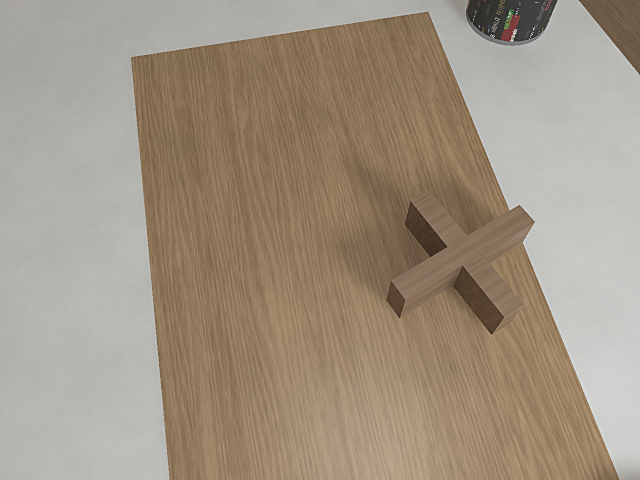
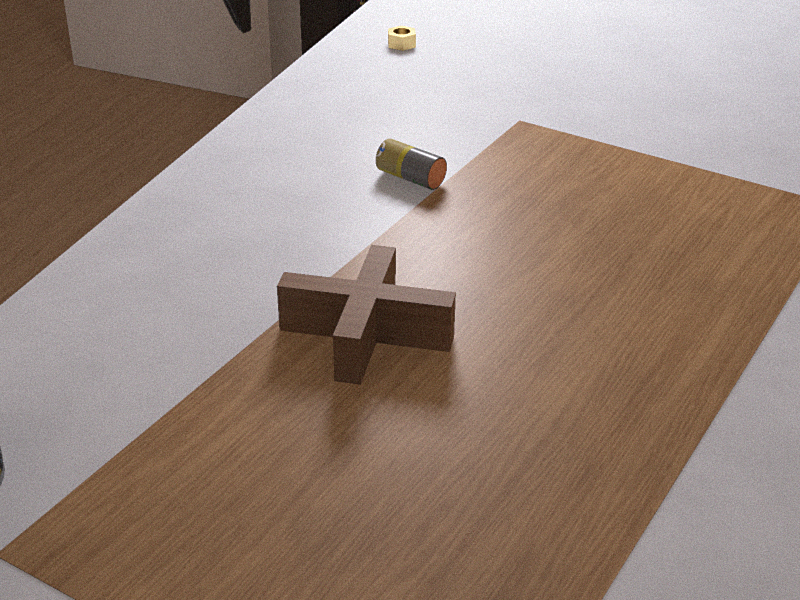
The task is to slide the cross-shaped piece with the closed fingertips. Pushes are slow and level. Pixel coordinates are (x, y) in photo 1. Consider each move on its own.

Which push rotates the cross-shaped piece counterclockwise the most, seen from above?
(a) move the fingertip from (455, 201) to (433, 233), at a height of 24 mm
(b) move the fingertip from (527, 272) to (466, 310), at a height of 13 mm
(a)

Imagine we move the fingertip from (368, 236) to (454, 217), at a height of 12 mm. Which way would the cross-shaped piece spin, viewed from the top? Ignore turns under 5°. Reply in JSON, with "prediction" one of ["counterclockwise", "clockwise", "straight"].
{"prediction": "clockwise"}

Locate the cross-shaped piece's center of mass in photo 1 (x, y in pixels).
(459, 261)

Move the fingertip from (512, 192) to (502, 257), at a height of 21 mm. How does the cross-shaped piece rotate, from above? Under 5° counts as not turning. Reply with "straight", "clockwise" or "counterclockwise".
clockwise

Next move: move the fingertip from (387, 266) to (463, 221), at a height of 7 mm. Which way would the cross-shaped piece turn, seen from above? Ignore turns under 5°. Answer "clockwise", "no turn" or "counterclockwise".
clockwise

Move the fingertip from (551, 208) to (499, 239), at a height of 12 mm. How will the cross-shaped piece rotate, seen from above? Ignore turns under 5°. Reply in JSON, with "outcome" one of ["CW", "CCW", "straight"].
{"outcome": "straight"}
